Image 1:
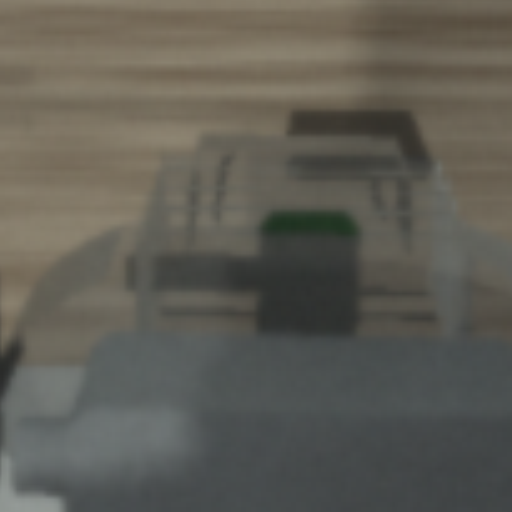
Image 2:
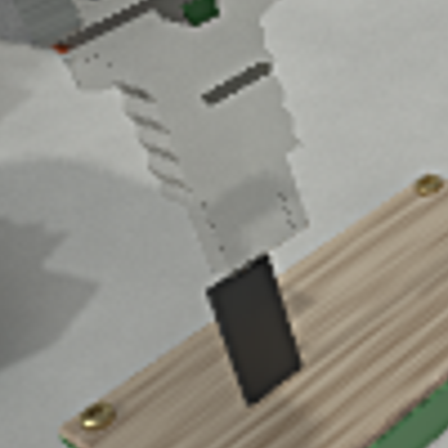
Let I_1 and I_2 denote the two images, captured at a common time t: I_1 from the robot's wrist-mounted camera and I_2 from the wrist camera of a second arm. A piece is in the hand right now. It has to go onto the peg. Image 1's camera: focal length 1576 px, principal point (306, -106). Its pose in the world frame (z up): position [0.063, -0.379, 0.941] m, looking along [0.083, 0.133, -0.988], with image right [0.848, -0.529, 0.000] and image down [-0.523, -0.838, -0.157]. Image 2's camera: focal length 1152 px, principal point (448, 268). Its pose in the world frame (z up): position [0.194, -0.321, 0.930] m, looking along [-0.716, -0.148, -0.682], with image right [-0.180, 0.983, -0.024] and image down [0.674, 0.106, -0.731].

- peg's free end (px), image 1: (359, 167)
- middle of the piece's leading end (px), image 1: (297, 170)
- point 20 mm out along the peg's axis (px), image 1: (368, 220)
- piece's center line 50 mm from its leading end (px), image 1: (307, 413)
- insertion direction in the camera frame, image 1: [0.00, -0.02, 1.00]
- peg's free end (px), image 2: (237, 273)
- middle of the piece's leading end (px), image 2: (260, 246)
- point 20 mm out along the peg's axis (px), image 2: (203, 169)
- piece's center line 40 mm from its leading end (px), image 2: (177, 22)
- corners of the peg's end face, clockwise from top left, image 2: (203, 291), (263, 251), (271, 255), (211, 295)
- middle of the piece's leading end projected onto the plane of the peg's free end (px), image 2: (263, 256)
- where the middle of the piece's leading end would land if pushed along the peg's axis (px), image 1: (297, 165)
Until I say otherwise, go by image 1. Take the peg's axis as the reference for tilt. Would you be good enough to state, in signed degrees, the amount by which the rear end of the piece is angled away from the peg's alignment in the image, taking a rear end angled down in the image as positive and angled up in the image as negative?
+4°
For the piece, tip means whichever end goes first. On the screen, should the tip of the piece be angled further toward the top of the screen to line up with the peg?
No
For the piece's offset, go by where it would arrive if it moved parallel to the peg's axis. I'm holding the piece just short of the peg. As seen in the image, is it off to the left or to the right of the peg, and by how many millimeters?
To the left, 5.4 mm
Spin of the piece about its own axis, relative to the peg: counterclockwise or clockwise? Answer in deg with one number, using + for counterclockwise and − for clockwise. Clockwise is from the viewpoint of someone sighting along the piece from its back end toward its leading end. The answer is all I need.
-2
